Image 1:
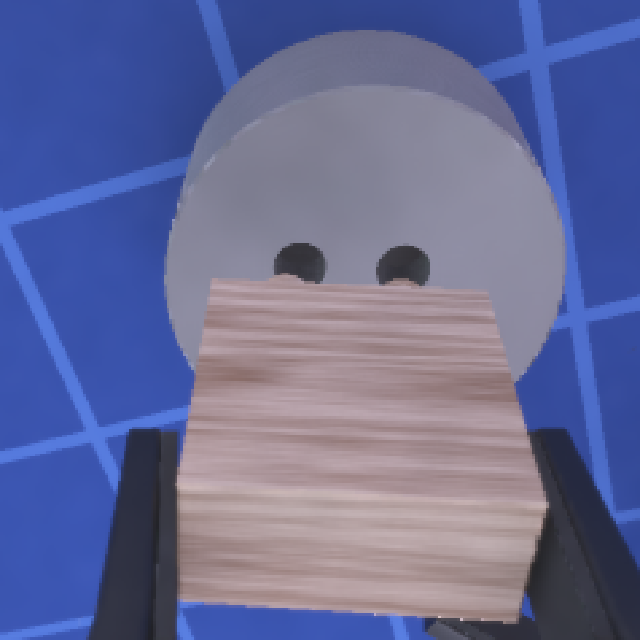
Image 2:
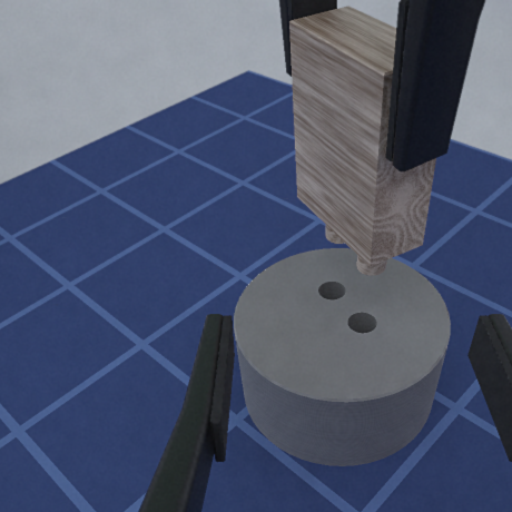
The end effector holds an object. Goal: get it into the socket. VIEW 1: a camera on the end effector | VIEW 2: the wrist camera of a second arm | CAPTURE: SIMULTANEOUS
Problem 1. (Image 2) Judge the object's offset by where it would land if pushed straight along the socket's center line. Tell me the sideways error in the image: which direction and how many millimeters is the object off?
Right, 1 mm
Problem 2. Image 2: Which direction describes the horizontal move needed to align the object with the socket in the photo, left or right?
Left
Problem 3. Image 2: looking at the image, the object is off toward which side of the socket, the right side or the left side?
the right side
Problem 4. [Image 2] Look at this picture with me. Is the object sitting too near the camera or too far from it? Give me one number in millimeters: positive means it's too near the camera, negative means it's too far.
-4 mm
